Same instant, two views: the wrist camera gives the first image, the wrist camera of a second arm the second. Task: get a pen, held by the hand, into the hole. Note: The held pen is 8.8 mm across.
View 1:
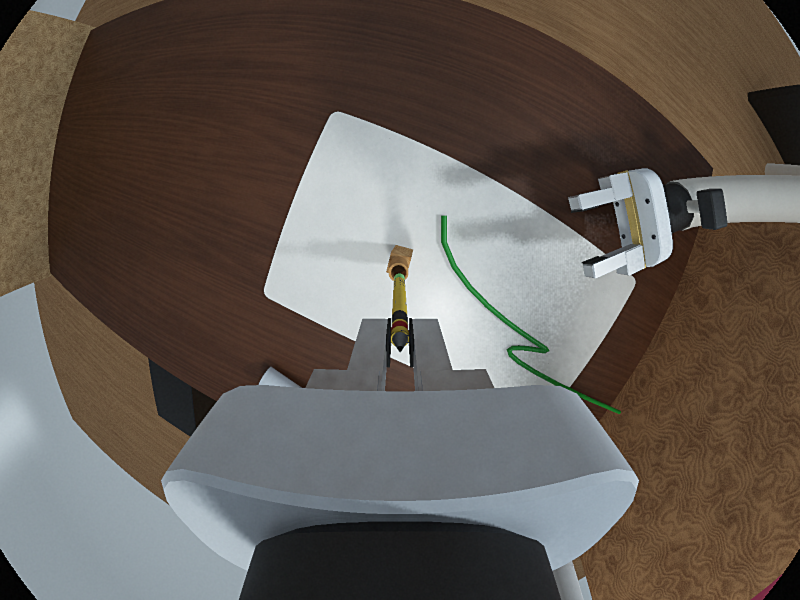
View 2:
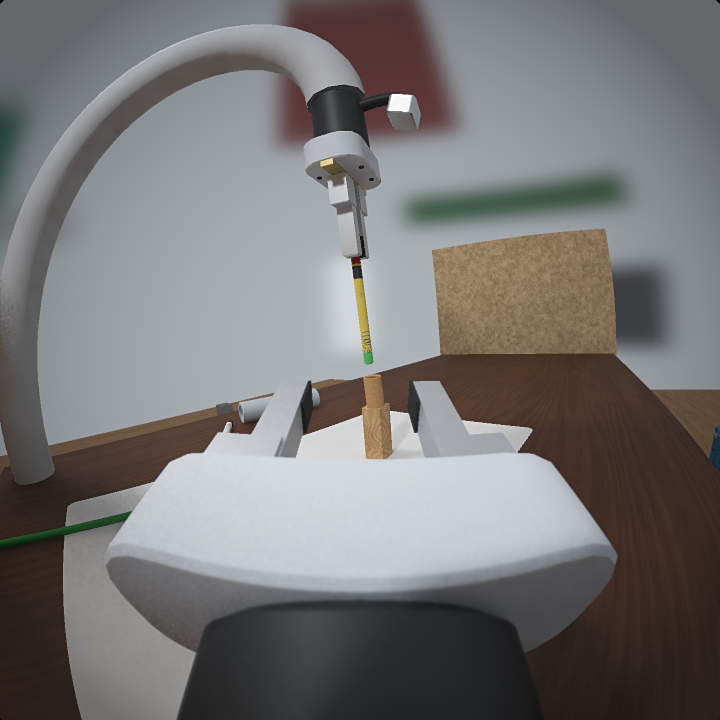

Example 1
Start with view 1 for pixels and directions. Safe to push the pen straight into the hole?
Yes. It's lined up and straight, so slide it straight in.
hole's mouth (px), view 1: (398, 272)
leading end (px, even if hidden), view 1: (399, 278)
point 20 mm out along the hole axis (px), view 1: (398, 279)
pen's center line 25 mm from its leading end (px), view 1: (399, 287)
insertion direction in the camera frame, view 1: [0.00, -0.33, 0.94]
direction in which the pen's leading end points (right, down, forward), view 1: [-0.01, -0.34, 0.94]
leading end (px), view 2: (368, 363)
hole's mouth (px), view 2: (372, 376)
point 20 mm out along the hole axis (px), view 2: (369, 356)
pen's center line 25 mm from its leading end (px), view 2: (365, 337)
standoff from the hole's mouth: 13.0 mm
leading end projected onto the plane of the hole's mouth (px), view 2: (370, 376)
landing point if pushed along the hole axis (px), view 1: (399, 274)
